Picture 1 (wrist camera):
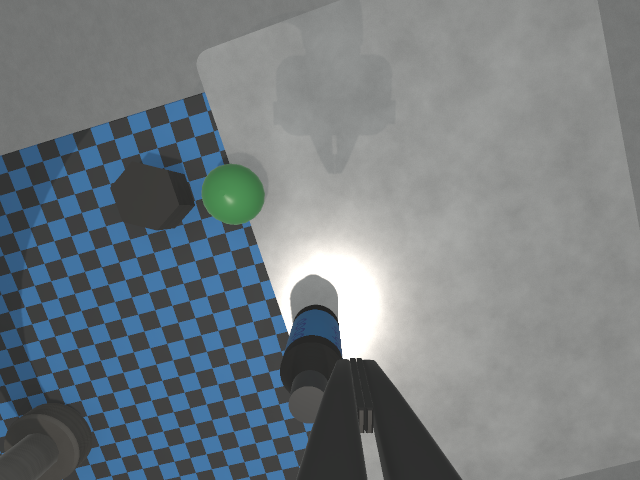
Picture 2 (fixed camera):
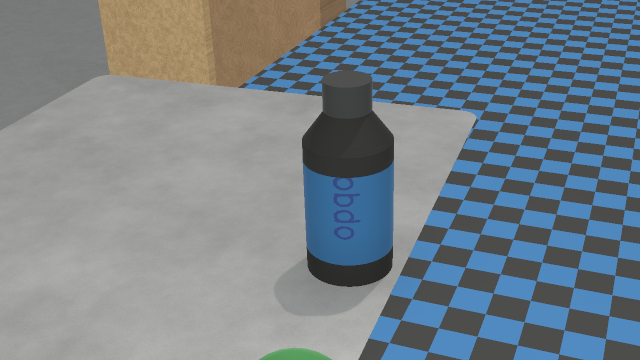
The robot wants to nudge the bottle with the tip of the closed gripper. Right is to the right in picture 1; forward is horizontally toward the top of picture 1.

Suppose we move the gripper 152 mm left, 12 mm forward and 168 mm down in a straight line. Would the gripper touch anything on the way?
No
